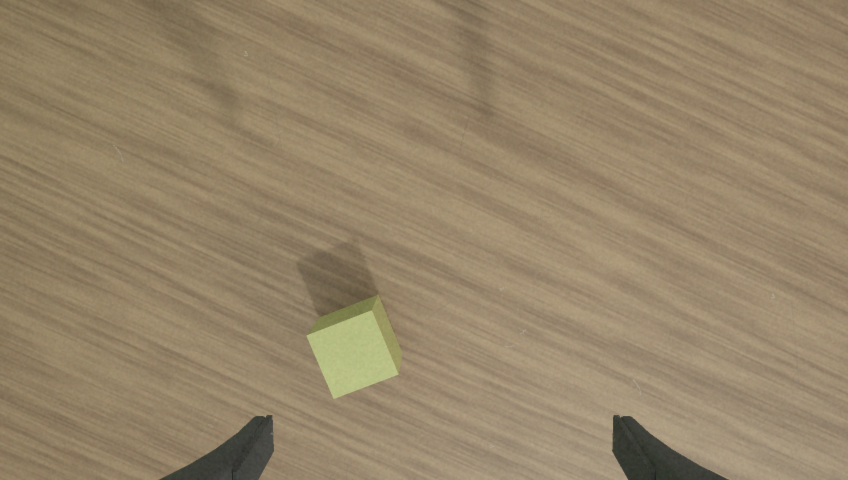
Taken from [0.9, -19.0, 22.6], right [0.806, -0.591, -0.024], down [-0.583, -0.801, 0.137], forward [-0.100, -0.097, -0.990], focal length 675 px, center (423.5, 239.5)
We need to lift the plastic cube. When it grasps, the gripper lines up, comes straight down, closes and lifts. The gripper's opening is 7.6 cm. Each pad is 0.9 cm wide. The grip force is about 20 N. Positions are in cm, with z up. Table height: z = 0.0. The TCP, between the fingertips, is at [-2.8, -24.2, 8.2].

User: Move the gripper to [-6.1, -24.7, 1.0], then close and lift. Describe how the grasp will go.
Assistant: The fingers miss it, and close on air.

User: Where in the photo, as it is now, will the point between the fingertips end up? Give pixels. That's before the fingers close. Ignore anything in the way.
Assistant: [369, 408]

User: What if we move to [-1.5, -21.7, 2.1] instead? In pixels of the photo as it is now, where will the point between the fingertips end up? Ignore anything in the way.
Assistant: [426, 264]

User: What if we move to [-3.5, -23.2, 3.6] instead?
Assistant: [403, 354]
